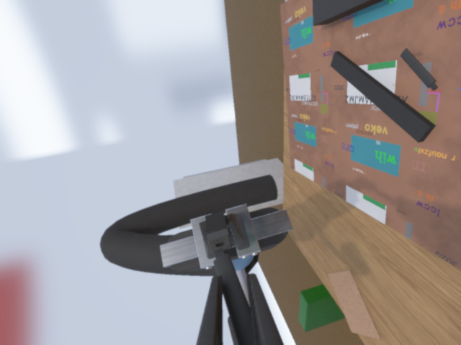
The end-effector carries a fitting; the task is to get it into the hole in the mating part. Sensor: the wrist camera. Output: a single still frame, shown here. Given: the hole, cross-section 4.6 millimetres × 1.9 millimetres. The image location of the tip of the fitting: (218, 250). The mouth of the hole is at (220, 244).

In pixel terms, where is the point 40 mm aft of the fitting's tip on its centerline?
(247, 333)

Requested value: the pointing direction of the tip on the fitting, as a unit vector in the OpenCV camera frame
[-0.28, -0.41, 0.87]

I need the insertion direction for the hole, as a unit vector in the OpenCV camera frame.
[-0.14, -0.36, 0.92]

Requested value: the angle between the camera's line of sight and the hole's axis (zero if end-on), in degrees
38°

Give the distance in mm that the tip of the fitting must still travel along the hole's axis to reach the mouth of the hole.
3 mm

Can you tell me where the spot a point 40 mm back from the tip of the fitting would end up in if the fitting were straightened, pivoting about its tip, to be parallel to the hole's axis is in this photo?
(230, 332)

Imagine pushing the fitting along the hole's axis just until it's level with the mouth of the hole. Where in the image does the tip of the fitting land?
(217, 246)

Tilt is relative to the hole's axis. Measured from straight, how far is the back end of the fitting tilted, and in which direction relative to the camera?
5°, away from the camera

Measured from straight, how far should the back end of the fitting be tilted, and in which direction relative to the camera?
5°, toward the camera

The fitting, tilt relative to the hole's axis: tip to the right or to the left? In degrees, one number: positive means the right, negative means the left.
-7

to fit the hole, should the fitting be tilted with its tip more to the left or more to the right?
right

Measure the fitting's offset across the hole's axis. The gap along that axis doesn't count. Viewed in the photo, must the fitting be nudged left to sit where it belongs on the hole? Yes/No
No

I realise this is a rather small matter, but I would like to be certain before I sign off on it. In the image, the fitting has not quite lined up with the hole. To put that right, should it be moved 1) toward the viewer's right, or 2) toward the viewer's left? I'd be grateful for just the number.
1

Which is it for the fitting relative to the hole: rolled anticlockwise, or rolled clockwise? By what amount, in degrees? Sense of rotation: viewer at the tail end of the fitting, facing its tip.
Can't tell exactly from this view: somewhere between 7° anticlockwise and 38° anticlockwise. A closer look or another angle would help.
